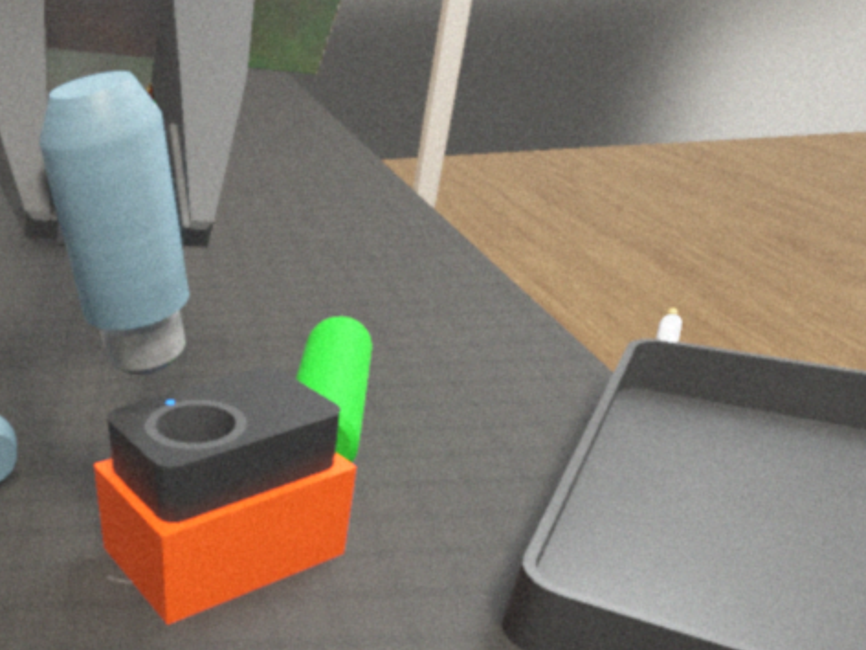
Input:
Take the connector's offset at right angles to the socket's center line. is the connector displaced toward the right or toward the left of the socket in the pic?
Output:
toward the left

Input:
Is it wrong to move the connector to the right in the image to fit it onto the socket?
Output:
No

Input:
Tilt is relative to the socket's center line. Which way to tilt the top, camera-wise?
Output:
Away from the camera.

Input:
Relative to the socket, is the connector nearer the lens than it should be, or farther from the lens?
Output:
Farther

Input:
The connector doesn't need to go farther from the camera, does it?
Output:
No, it doesn't.

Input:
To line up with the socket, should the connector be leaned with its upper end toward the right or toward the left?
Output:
Its upper end should be leaned toward the right.
